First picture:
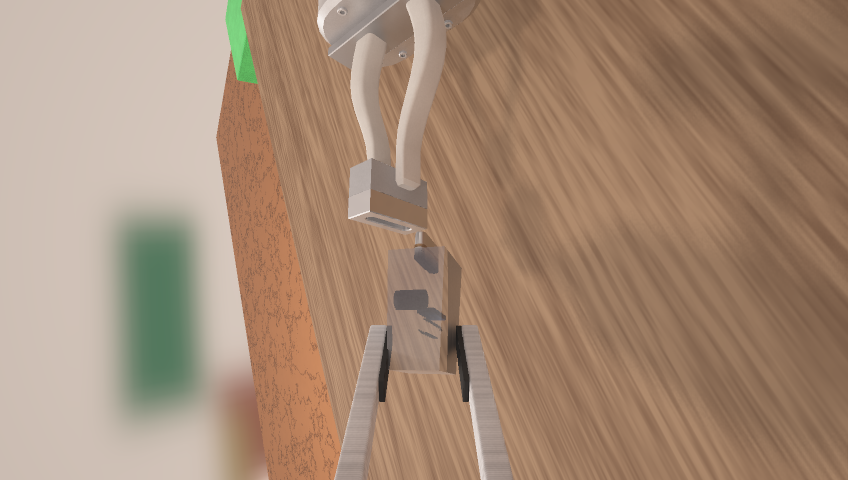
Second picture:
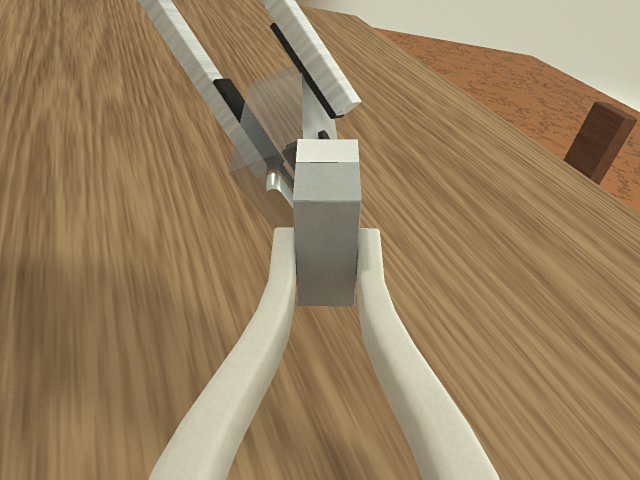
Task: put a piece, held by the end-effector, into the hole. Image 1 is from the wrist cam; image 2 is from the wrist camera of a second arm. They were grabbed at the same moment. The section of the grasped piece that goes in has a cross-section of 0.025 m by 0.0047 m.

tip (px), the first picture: (427, 240)
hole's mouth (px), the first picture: (389, 224)
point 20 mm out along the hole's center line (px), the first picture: (388, 268)
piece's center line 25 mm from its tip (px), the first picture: (425, 295)
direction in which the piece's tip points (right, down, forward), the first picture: [0.03, -0.94, 0.35]
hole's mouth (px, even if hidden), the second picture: (327, 194)
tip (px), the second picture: (290, 216)
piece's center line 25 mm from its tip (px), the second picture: (291, 160)
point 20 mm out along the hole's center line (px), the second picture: (327, 151)
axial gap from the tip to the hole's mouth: 6.9 mm
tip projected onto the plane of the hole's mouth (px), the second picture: (288, 232)
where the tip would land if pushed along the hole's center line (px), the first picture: (427, 226)

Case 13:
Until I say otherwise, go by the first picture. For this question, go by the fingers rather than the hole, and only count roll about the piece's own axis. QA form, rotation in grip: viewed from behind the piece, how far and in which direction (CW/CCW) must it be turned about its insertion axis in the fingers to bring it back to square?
17° CW

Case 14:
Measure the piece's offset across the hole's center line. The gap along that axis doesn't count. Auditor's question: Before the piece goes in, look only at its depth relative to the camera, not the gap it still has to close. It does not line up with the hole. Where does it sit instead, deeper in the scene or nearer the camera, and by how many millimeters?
Deeper in the scene, 2.1 mm

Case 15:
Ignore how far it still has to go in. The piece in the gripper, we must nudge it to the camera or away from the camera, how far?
To the camera, 2.1 mm.

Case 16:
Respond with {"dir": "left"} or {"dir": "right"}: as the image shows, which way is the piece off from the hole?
{"dir": "right"}

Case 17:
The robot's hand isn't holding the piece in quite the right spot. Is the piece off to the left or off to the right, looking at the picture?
It's off to the right.

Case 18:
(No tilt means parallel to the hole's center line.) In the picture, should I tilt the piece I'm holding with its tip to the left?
Yes

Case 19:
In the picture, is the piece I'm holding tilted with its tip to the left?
No

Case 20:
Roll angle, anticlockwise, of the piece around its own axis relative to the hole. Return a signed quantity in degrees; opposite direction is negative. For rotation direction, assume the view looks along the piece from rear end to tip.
-25

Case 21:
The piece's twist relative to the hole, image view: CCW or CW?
CW

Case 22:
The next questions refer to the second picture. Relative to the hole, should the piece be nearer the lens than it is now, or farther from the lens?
Nearer
